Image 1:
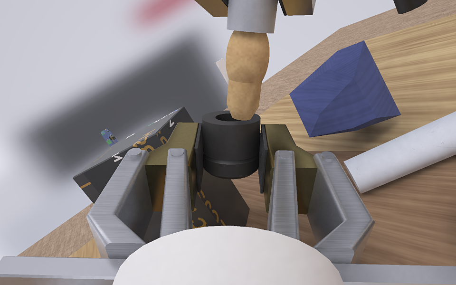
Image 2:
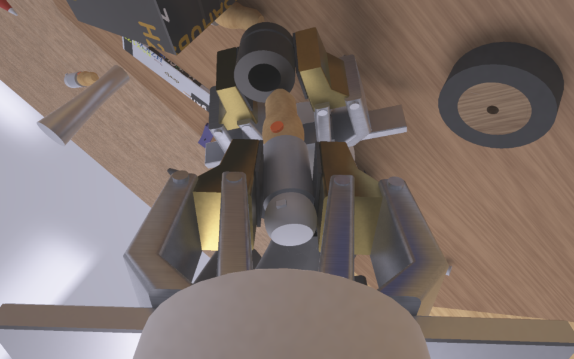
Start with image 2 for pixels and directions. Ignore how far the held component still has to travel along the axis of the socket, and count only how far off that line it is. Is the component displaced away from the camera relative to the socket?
Yes
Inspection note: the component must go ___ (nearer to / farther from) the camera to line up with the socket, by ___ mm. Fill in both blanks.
Nearer to, 6.7 mm
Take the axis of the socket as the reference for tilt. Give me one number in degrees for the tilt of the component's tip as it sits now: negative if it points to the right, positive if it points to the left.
+5°
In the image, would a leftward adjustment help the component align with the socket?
Yes
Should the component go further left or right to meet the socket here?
left
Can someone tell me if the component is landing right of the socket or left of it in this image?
It's landing right of it.
